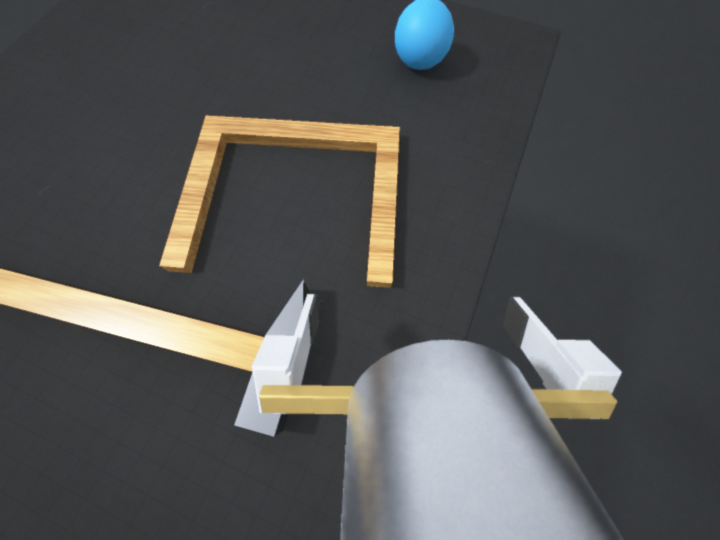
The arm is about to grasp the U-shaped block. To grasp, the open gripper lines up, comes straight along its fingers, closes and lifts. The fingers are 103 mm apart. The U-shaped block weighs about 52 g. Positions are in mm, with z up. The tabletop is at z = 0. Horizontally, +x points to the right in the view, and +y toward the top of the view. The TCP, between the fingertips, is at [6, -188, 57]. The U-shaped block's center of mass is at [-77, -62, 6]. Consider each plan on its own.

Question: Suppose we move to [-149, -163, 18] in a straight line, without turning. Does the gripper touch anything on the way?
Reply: Yes.

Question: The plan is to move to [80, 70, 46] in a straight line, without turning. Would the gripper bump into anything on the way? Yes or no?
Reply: Yes

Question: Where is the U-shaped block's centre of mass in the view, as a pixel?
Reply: [294, 174]

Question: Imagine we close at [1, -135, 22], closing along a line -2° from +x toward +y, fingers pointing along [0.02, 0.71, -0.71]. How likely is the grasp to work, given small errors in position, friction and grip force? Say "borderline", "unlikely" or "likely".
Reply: unlikely

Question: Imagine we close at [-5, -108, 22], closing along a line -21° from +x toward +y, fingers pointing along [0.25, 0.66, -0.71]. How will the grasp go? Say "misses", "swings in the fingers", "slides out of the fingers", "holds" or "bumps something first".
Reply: misses

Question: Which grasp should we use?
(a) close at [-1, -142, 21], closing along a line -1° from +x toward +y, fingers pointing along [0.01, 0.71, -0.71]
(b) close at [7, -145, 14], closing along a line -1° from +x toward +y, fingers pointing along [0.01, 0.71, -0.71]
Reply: (b)

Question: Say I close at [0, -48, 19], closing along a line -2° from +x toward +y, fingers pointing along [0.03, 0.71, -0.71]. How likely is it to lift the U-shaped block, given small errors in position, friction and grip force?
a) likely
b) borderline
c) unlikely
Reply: b
